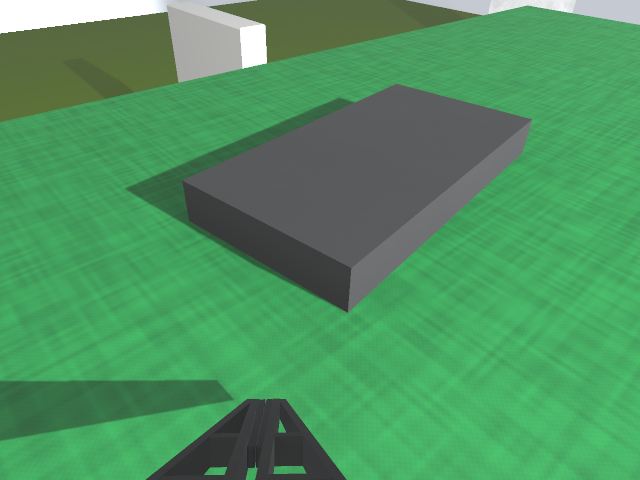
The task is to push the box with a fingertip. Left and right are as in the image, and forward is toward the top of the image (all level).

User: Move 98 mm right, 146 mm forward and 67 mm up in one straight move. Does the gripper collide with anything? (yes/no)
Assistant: no
